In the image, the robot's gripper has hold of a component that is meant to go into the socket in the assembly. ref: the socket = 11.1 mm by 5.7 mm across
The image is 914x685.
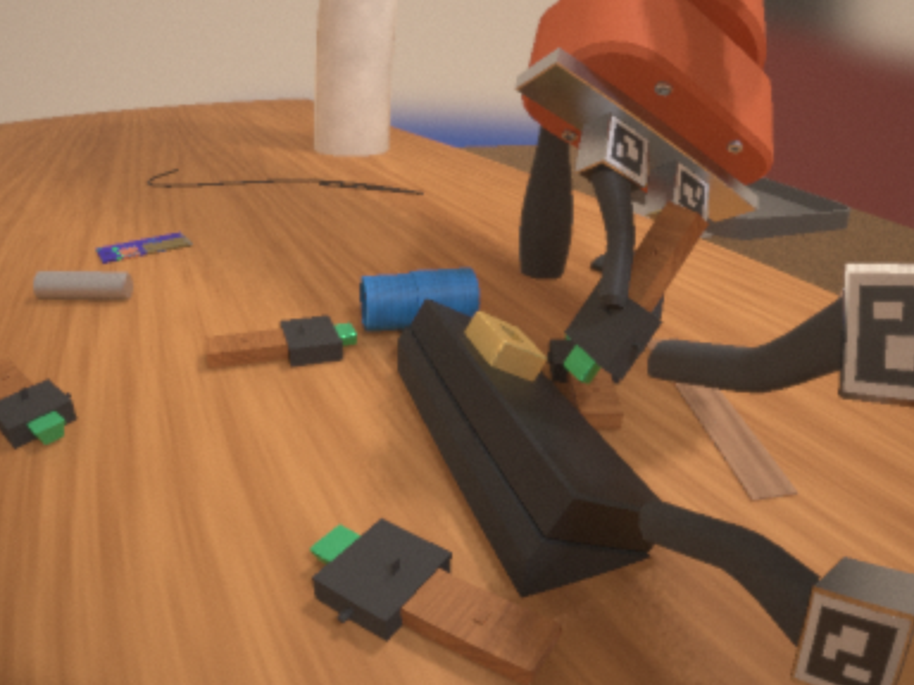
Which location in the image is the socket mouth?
[511, 333]
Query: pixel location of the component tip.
[577, 375]
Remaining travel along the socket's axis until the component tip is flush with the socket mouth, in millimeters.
1.3 mm
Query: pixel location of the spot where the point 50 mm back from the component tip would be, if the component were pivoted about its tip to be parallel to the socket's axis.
[670, 221]
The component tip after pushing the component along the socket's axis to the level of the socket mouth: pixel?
[575, 379]
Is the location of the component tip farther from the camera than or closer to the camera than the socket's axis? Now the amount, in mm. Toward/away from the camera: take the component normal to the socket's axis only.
Unclear from this view: probably between 21.0 mm closer and 6.0 mm closer. A closer look or another angle would help.
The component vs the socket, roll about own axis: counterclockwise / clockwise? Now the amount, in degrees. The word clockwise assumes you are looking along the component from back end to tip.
Can't tell exactly from this view: probably between 15° clockwise and 14° counterclockwise. I'd look again from closer, or from another side.
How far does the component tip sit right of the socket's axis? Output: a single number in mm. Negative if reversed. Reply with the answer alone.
22.5
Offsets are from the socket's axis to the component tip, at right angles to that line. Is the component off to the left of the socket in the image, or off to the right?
It's off to the right.
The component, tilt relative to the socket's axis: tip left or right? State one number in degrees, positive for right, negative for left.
-3
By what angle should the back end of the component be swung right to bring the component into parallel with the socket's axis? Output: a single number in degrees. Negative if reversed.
-3
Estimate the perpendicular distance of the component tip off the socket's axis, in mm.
24.1 mm
